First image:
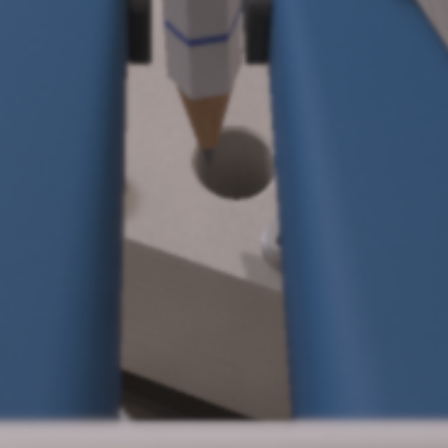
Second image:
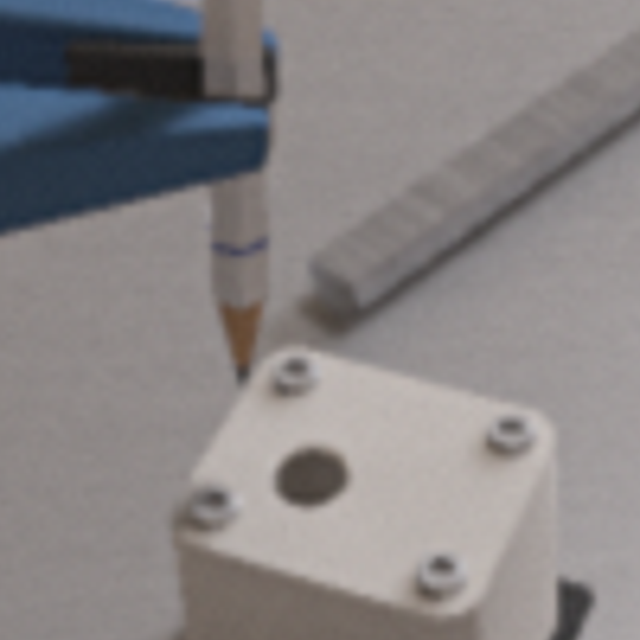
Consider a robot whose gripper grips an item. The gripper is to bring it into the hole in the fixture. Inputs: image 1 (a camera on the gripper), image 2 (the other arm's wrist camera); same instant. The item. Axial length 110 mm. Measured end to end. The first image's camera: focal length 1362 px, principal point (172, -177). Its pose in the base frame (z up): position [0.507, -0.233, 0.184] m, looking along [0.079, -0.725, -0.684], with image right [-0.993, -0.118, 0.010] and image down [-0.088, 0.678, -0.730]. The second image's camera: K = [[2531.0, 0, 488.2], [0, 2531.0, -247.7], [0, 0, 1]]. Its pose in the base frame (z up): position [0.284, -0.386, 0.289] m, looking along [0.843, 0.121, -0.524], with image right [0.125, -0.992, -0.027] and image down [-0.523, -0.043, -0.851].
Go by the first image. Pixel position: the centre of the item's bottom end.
(208, 162)

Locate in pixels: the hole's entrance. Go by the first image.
(235, 162)

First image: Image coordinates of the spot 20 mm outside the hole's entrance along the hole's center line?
(242, 64)

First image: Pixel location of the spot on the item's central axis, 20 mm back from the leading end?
(203, 46)

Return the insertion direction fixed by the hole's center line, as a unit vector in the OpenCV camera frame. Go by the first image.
[-0.01, 0.73, 0.68]

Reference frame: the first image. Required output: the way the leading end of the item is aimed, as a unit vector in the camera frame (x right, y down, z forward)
[0.04, 0.76, 0.65]

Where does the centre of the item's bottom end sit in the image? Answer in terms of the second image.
(243, 385)

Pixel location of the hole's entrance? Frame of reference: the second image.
(309, 475)

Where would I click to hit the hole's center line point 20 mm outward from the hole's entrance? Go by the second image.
(299, 363)

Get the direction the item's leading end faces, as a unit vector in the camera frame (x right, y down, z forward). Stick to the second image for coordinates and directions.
[-0.02, 0.88, 0.48]

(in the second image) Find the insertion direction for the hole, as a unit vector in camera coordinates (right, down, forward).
[0.03, 0.85, 0.52]

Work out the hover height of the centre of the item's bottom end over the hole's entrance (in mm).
13 mm

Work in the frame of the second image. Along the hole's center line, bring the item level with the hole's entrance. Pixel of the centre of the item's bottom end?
(250, 453)

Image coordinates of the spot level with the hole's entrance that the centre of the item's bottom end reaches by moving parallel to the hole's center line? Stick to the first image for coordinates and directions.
(205, 220)

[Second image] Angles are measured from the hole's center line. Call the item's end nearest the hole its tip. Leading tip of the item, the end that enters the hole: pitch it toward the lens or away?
Away

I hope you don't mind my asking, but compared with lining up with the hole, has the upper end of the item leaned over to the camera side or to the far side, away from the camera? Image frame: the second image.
Far side

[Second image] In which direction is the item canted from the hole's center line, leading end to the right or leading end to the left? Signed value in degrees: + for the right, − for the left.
-3

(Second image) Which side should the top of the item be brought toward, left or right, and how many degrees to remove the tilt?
Left, 3°

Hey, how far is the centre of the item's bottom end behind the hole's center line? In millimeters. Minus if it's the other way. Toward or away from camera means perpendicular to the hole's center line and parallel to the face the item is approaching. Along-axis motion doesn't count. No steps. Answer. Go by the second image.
+5

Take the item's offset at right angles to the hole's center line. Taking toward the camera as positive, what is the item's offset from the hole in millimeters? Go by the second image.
-5 mm

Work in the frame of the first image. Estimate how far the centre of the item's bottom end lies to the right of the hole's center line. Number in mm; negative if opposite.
-3

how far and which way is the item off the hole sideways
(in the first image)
3 mm left
